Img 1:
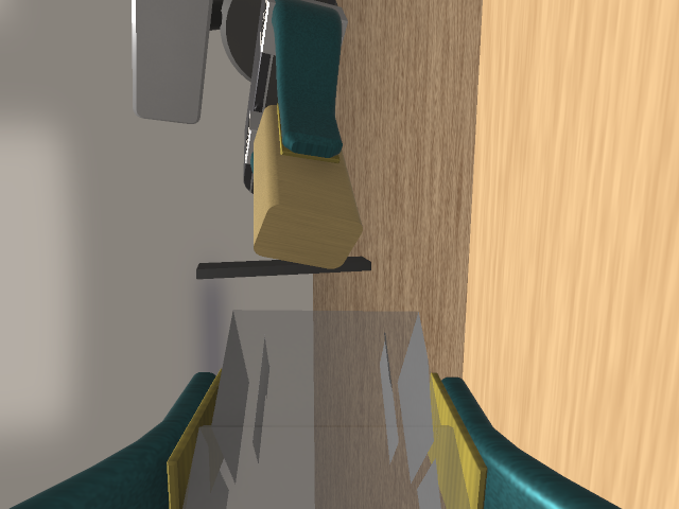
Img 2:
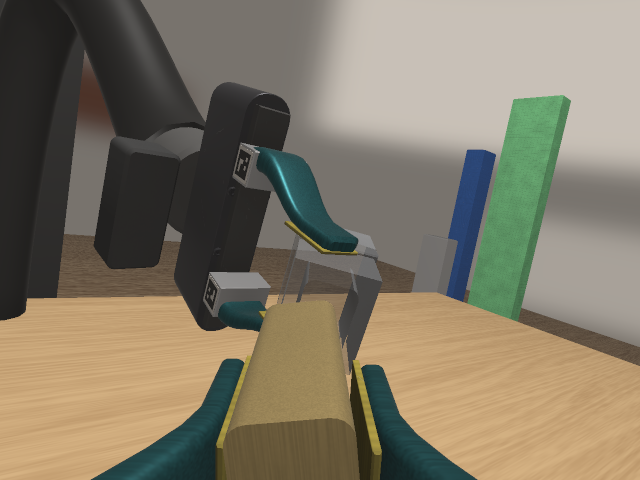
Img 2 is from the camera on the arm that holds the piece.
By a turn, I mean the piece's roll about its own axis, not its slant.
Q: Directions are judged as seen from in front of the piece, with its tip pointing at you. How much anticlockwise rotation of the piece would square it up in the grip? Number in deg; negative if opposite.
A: 8

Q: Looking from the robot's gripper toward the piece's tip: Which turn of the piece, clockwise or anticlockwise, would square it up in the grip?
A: clockwise

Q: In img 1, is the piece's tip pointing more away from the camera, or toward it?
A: toward

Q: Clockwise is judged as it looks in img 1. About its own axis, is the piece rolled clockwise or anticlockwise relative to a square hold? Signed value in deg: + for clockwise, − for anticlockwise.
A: 8

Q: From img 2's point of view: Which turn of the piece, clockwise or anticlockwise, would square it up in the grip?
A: clockwise
